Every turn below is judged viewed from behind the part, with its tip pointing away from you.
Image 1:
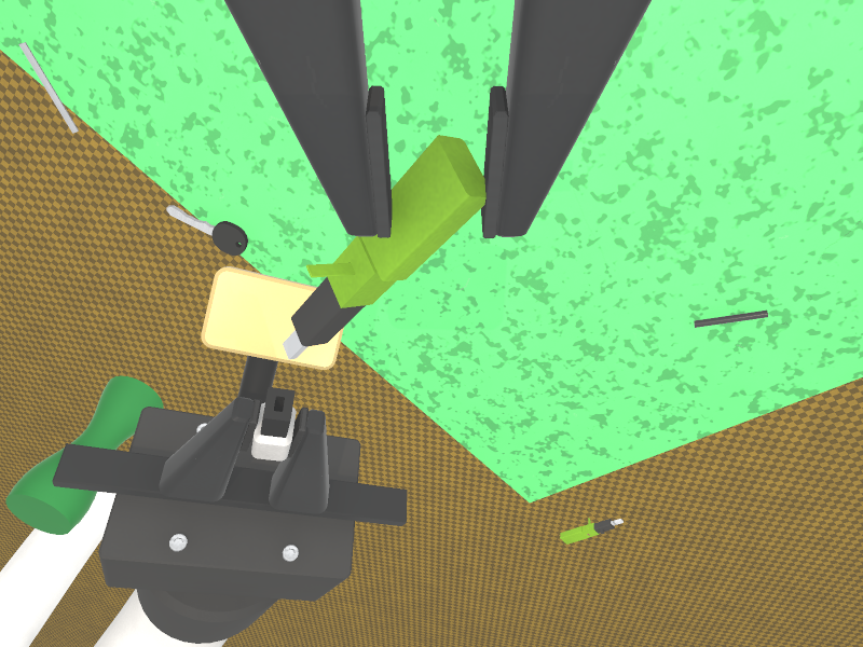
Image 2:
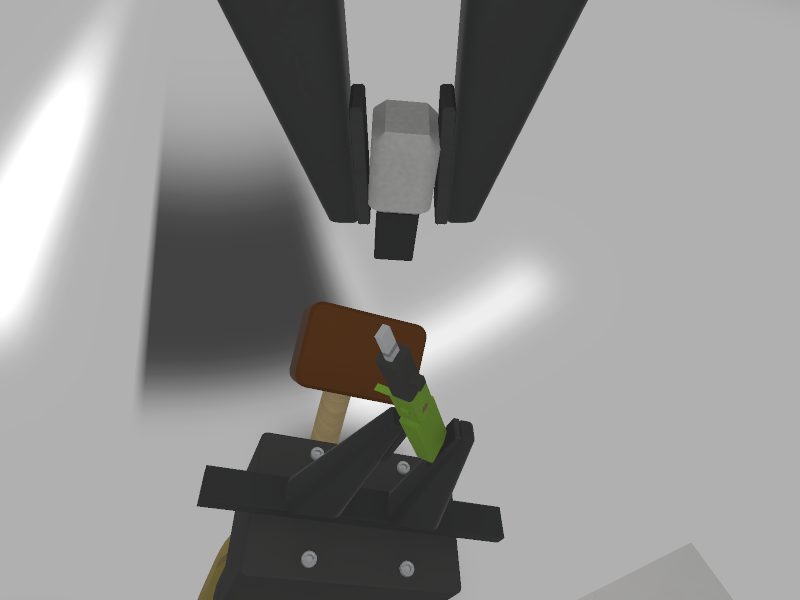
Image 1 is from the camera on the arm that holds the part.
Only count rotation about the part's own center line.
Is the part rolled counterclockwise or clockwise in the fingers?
Counterclockwise
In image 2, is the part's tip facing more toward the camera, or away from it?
Toward
